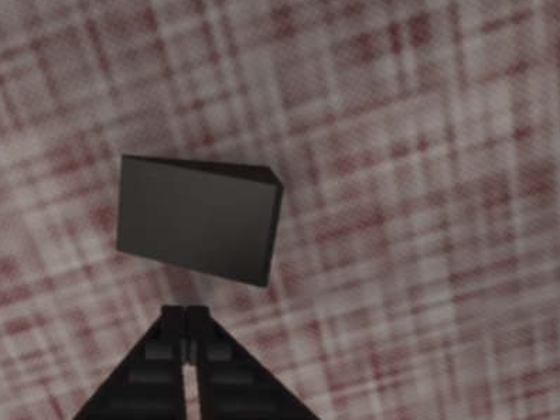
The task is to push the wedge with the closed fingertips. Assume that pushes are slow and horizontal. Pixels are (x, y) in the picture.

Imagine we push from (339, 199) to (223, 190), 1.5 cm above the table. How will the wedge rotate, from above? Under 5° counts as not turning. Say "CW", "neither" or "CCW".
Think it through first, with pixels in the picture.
In the picture, it goes mostly left.
The center of mass is at (210, 217). Projected to the push's height, it's at (213, 226).
The push's line passes above the center of mass.
Pushing left, above the center of mass, turns it counterclockwise.
Answer: CCW
